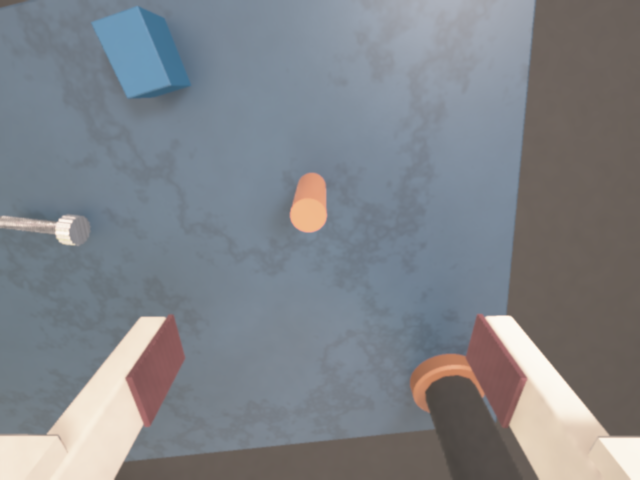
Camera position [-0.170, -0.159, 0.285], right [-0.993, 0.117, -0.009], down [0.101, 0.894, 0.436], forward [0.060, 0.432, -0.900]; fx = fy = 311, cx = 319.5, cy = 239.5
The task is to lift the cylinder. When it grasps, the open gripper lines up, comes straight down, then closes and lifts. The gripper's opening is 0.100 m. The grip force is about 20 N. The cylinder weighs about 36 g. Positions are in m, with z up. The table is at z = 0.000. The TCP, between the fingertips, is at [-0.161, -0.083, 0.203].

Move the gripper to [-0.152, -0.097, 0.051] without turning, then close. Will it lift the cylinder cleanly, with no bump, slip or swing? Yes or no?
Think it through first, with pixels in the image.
Open fingertips: [244, 181] and [375, 180]
Their height above the table: 0.051 m
Way in: clear.
The fingers overlap it by 0.023 m from their tips.
They only catch its edge, so the first finger pushes it aside.
Answer: No
